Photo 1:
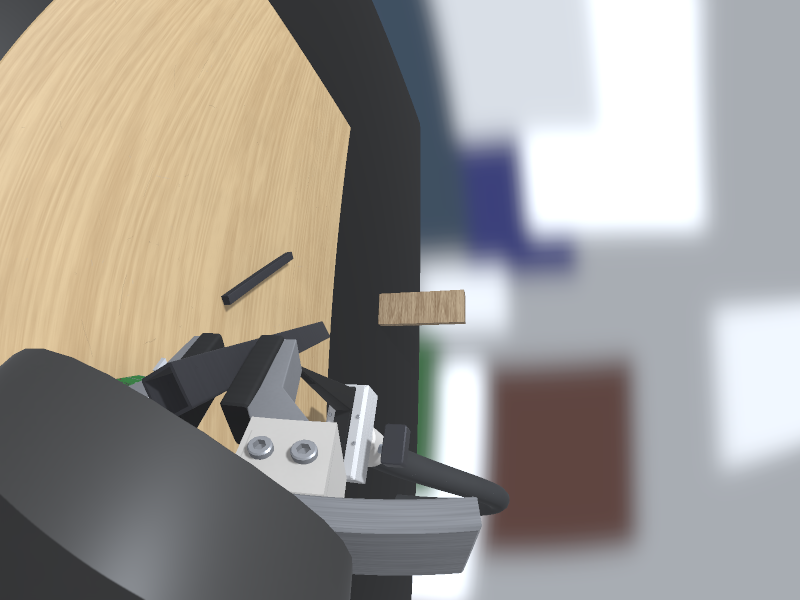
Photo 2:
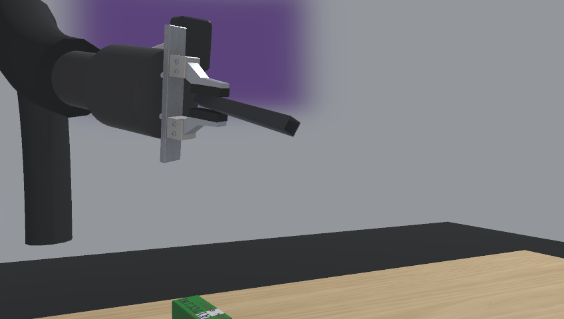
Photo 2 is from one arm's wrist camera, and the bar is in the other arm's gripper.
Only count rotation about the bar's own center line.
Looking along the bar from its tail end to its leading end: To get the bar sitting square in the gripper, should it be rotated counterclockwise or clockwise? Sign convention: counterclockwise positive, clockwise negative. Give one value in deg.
-27

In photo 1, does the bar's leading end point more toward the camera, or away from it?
away

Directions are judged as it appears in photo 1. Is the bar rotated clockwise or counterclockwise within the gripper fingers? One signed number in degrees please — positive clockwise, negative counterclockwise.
-27

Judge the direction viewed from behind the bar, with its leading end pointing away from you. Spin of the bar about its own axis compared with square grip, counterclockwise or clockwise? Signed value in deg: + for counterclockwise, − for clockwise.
27
